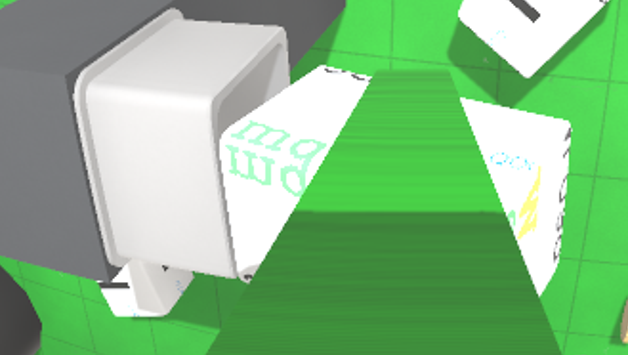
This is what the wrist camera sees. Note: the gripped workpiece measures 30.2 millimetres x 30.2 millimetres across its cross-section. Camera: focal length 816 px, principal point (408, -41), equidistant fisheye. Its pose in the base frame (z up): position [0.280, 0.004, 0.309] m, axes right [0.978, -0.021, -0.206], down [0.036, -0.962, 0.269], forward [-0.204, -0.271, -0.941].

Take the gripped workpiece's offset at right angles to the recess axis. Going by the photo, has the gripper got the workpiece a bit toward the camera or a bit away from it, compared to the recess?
A bit toward the camera, 6 mm.

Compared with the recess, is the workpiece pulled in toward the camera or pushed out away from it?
Pulled in

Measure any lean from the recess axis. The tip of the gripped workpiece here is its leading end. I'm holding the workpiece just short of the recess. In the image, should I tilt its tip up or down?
Down

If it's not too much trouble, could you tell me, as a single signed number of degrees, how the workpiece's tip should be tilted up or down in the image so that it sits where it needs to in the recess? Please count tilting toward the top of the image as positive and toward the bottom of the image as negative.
-9.8°

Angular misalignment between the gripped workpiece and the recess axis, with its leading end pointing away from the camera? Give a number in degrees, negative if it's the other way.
13.4

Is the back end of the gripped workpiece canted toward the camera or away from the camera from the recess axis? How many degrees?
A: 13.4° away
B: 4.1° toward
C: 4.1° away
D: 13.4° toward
D

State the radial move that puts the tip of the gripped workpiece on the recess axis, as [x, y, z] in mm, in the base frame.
[0.0, 0.0, -7.0]

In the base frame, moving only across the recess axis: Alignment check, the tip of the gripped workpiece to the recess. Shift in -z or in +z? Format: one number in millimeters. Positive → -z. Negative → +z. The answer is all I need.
7

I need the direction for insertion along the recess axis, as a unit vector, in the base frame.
[-1.00, 0.00, 0.00]
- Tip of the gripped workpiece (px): (282, 171)
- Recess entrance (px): (260, 148)
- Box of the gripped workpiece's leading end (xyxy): [217, 63, 333, 282]
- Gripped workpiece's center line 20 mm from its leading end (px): (382, 203)
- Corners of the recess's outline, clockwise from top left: (283, 37), (295, 179), (237, 267), (215, 108)
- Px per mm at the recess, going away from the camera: 2.0
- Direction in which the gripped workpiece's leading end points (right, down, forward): [-0.88, -0.14, 0.46]
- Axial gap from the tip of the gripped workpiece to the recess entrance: 7 mm
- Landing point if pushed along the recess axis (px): (245, 167)
